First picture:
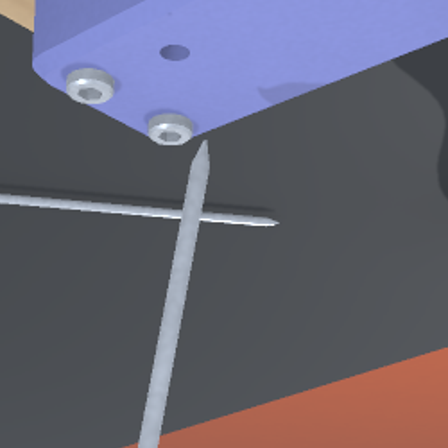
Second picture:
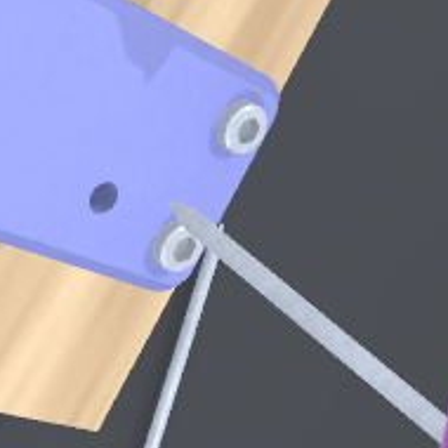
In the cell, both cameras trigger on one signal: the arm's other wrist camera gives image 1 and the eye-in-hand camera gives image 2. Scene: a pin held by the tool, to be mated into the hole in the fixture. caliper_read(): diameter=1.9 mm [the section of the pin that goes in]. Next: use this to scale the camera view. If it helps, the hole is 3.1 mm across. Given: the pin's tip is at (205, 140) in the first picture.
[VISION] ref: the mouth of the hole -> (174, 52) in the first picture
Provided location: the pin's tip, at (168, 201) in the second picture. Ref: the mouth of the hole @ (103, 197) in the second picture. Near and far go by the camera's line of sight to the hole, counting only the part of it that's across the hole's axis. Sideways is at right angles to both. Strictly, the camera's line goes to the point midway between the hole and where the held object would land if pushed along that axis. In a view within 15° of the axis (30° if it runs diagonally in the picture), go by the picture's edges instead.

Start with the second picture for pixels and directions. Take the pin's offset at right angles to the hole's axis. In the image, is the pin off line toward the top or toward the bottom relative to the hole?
Toward the top
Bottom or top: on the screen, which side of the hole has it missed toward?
top
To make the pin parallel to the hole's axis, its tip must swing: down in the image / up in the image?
down
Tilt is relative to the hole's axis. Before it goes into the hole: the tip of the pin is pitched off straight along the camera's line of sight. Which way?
Toward the lens
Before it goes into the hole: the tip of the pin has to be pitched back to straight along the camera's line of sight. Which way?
Away from the lens
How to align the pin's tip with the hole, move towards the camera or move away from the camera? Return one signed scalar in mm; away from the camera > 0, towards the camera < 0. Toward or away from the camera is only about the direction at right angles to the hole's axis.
2.1
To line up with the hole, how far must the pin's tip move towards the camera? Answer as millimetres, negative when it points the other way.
-2.1
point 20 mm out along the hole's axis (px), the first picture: (170, 236)
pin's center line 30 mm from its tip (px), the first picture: (152, 420)
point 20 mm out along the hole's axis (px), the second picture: (243, 293)
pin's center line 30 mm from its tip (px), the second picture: (411, 403)
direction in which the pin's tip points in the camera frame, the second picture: [-0.71, -0.52, 0.48]
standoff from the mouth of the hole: 8.9 mm
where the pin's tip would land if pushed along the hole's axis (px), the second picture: (108, 161)
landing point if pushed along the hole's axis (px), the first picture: (206, 60)
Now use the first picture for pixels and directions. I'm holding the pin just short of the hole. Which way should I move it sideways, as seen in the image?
Left.
